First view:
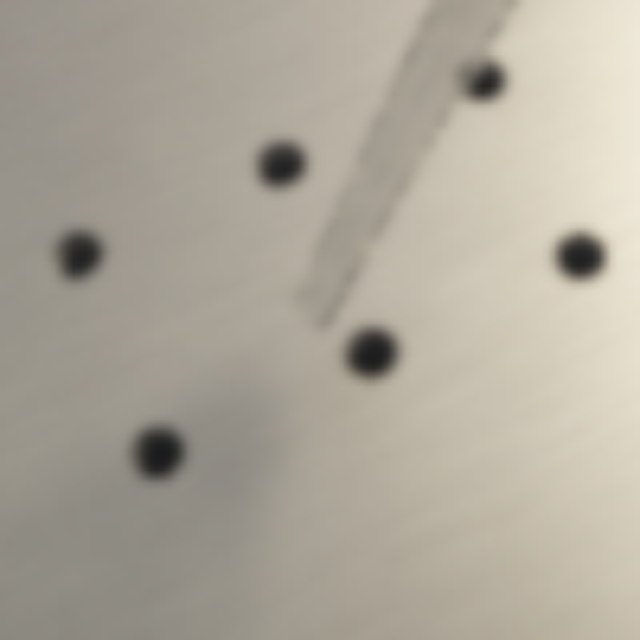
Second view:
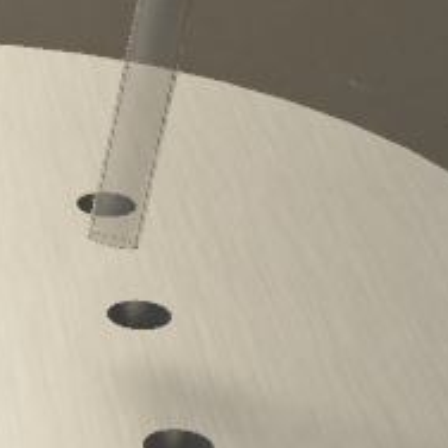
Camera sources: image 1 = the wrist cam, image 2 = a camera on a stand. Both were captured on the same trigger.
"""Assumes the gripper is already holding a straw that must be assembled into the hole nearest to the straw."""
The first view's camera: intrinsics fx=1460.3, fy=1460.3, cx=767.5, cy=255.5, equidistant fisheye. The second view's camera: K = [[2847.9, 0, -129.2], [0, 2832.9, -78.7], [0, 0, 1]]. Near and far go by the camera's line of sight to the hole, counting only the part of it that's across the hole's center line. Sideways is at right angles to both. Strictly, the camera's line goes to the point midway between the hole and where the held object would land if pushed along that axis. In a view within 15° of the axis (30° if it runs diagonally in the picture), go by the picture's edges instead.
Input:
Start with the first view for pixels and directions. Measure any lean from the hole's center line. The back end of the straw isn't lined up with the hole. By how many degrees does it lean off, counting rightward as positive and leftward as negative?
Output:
+14°
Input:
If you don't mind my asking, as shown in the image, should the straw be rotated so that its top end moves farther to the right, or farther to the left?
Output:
Its top end should move 14° farther to the left.
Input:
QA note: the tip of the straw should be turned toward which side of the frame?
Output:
Right
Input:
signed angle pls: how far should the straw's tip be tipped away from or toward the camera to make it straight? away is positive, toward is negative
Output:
-9°
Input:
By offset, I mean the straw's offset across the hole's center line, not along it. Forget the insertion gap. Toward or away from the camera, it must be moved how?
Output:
Toward the camera
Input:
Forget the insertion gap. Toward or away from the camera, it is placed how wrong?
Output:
Too far away from the camera
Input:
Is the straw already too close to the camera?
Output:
No
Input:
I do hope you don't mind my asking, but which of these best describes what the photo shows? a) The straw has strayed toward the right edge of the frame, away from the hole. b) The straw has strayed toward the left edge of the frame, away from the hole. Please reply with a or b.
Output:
b
